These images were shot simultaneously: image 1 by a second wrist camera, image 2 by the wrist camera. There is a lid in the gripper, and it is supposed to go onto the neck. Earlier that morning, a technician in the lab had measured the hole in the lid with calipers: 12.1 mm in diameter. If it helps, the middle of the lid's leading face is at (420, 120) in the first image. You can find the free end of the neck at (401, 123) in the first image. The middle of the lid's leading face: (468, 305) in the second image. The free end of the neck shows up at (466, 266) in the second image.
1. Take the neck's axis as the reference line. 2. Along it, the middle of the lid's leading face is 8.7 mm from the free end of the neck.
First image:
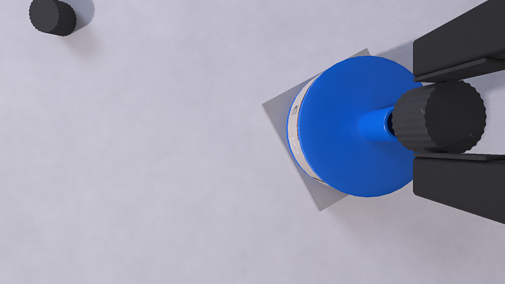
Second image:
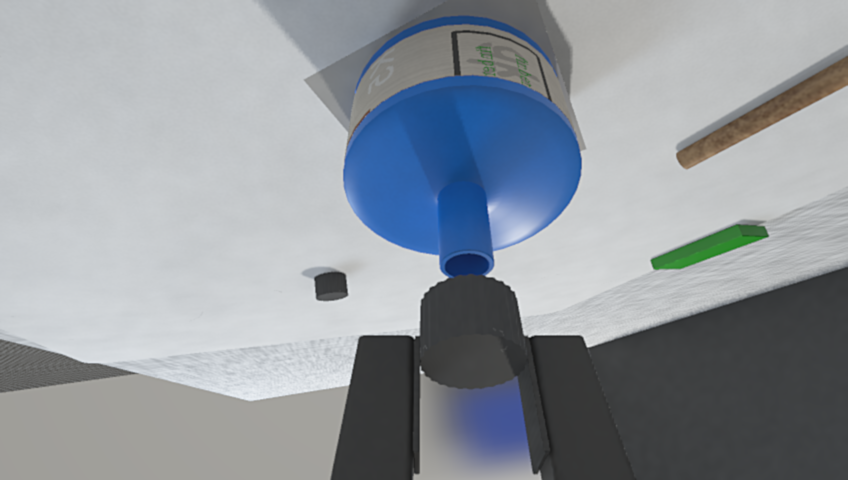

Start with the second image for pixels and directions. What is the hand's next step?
Tilt the lid's tail end 7° away from the camera, pivoting on its leading end. Then push it straight on.
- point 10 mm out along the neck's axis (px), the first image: (422, 121)
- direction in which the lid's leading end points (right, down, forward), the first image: [-0.22, 0.00, 0.97]
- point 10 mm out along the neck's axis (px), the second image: (470, 313)
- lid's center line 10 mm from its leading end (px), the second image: (472, 355)
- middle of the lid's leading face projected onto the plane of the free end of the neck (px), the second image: (465, 265)
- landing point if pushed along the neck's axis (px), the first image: (401, 122)
